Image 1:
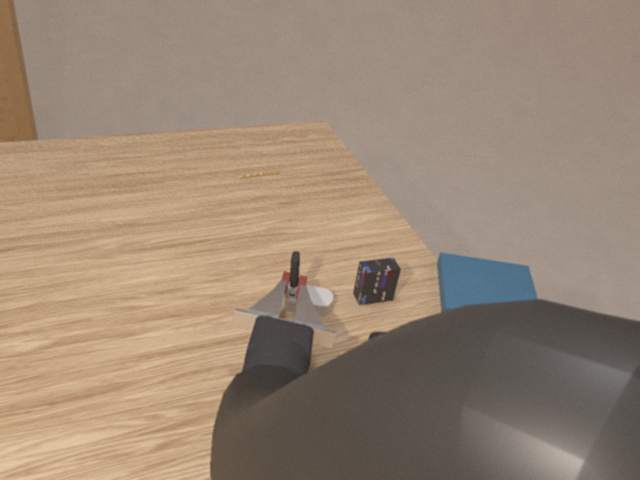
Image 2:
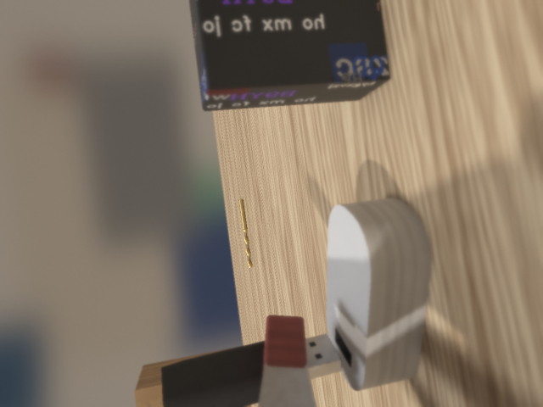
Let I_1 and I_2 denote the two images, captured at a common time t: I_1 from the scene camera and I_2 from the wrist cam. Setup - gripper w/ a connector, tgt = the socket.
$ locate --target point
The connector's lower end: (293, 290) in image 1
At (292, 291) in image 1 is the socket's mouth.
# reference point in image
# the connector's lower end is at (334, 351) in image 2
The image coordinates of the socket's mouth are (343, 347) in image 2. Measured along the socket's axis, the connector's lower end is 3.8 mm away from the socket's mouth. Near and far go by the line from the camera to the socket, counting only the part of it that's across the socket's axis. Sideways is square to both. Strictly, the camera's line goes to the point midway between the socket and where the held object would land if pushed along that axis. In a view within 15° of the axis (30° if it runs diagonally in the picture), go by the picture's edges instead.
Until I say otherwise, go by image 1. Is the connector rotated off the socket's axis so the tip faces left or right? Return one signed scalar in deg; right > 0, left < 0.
3.0

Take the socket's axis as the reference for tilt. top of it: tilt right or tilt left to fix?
right

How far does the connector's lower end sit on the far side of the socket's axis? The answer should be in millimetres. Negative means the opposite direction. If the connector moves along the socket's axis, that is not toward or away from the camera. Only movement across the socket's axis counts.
-2.1

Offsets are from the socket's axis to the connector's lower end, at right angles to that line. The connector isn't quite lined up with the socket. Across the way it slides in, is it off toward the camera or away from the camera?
toward

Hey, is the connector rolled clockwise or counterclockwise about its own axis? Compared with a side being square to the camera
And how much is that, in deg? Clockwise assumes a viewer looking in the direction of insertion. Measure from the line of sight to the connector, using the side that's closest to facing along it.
Hard to tell from this view: somewhere between 12.0° clockwise and 20.0° counterclockwise. A closer look or another angle would help.
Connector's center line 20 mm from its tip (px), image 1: (294, 277)
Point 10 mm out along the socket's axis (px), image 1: (293, 285)
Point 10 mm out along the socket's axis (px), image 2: (311, 353)
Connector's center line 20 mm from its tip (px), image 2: (268, 368)
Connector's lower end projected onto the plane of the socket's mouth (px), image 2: (345, 349)
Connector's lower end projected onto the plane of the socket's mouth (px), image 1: (293, 293)

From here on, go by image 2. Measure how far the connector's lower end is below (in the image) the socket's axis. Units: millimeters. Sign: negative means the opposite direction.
0.6

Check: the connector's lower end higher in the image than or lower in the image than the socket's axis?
Lower
